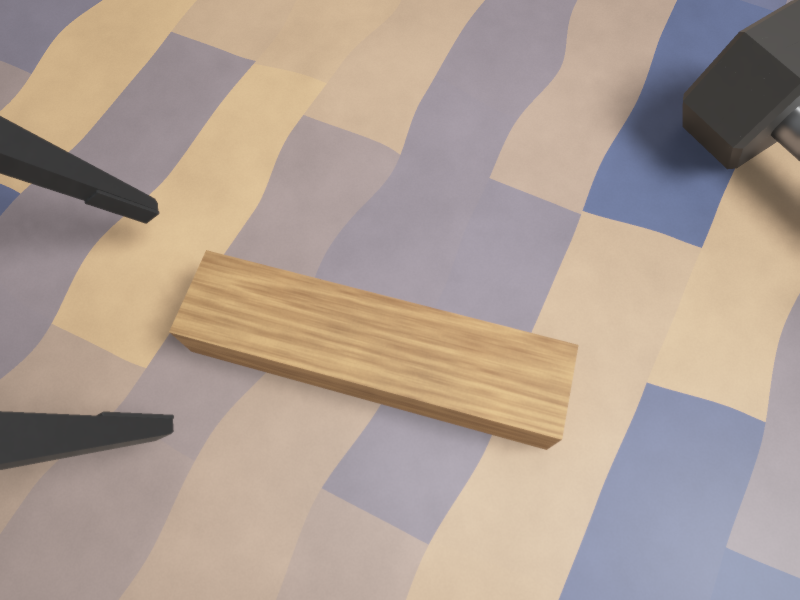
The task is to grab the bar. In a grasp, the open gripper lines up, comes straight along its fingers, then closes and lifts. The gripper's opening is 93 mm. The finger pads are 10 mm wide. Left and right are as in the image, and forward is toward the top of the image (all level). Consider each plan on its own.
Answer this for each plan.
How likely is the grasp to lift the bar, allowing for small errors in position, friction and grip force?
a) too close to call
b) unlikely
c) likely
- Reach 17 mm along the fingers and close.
b
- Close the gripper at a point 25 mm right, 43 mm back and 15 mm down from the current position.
b
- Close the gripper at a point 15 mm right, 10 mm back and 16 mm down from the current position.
b
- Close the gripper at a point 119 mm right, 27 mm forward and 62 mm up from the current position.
b
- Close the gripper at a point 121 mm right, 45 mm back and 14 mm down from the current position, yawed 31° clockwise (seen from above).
c
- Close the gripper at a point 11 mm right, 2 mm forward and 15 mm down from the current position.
b
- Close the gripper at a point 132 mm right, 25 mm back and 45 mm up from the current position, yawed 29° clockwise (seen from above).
b
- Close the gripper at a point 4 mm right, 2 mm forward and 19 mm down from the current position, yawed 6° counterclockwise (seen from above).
b
